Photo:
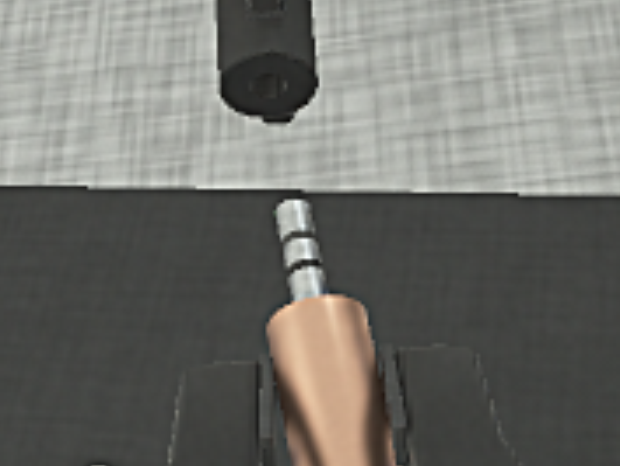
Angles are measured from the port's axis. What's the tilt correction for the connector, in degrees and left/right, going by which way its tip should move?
6° right
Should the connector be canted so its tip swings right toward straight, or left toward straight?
Right
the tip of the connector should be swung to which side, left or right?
right
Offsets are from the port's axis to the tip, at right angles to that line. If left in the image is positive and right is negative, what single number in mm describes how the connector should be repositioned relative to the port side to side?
+1.6 mm
